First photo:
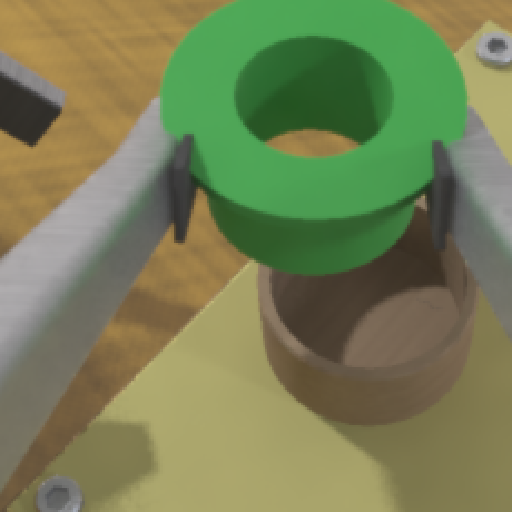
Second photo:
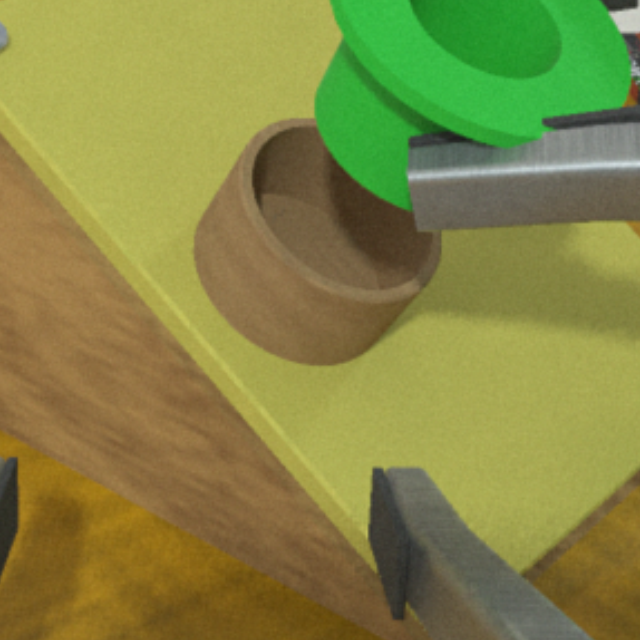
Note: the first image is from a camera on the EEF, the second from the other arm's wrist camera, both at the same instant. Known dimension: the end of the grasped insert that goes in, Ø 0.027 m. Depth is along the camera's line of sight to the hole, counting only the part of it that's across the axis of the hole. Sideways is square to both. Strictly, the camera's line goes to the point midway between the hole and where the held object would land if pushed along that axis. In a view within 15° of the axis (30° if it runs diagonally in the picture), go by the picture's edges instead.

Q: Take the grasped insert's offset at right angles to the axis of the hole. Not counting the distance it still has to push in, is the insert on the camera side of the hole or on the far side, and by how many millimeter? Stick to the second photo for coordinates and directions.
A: On the camera side, 7.4 mm.
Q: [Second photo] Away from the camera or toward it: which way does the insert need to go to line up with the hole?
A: away
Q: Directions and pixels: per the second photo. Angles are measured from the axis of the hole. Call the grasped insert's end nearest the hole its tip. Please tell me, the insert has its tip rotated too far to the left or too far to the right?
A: Too far to the right.
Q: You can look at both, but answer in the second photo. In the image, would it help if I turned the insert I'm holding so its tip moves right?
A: No
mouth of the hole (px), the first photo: x=368, y=277
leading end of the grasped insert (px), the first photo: x=311, y=187
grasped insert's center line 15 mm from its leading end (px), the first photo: x=313, y=111
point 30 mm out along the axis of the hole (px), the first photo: x=371, y=162
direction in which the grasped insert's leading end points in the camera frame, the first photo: [-0.01, 0.61, 0.79]
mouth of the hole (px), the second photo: x=343, y=205
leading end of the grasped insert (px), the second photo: x=416, y=134
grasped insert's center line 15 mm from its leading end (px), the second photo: x=473, y=39
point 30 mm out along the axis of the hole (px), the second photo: x=460, y=50
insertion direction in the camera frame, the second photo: [-0.38, 0.45, 0.81]
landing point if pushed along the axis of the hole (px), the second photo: x=333, y=244
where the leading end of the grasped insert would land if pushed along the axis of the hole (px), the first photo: x=314, y=269
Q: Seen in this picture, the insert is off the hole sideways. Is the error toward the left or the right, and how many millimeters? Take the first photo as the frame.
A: Toward the left, 7.5 mm
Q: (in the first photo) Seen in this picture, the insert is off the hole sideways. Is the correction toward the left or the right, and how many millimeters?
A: Toward the right, 7.5 mm
